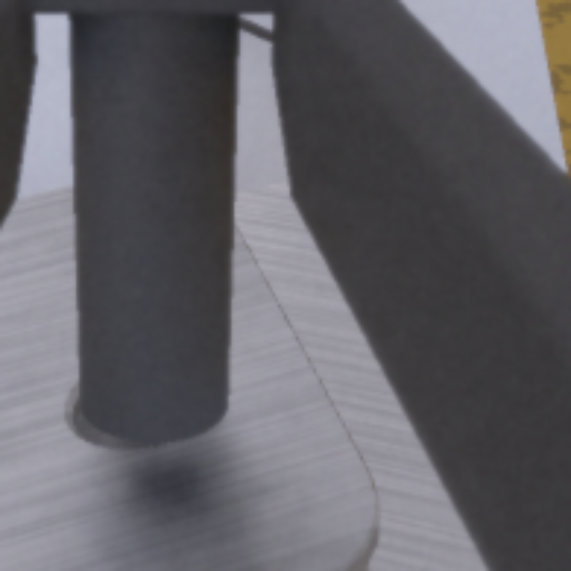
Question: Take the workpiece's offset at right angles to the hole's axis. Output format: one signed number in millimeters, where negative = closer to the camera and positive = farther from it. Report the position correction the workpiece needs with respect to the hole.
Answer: 6
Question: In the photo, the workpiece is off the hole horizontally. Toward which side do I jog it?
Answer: The left side
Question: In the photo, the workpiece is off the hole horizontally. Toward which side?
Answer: The right side
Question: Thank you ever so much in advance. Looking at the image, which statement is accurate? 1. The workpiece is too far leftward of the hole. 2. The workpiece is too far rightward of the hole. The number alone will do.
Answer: 2
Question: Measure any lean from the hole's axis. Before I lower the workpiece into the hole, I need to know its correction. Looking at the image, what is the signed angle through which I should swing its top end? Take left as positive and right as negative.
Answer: 5°
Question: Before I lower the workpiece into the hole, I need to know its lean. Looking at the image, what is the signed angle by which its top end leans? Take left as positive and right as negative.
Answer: -5°
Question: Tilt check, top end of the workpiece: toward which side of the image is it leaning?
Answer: Right
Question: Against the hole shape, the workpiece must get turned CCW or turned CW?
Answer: CCW
